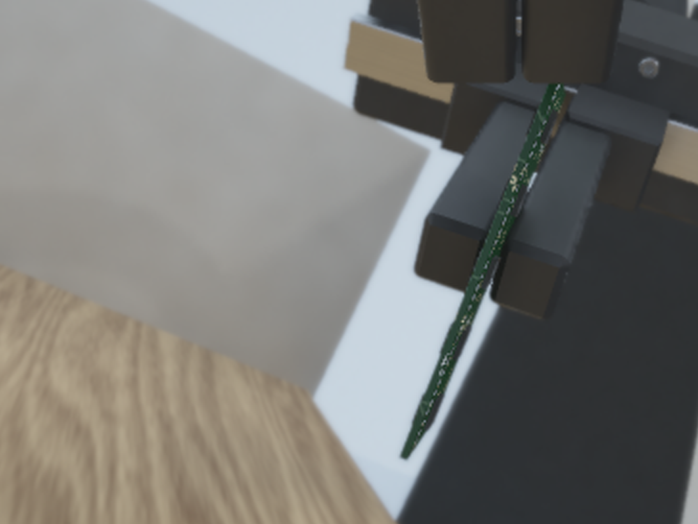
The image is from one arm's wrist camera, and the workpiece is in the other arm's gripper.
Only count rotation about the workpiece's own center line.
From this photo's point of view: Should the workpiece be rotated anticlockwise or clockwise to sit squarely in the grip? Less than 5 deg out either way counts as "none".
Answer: none
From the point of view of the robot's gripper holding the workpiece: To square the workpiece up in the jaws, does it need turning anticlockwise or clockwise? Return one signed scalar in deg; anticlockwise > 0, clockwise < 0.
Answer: -4
